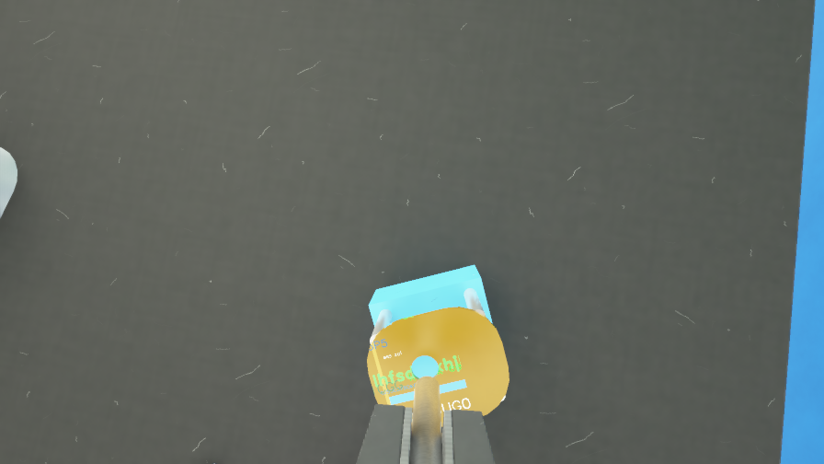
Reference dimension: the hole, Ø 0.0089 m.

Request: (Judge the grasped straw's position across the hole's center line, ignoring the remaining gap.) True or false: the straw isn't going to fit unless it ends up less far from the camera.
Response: True
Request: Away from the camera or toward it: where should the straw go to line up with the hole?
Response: Toward it
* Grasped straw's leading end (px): (427, 387)
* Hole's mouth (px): (424, 368)
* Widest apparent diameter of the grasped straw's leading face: 25 px
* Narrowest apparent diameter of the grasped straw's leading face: 24 px
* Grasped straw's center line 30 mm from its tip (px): (426, 446)
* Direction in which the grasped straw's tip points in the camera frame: [0.04, -0.12, 0.99]
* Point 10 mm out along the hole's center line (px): (424, 382)
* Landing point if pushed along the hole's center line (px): (427, 373)
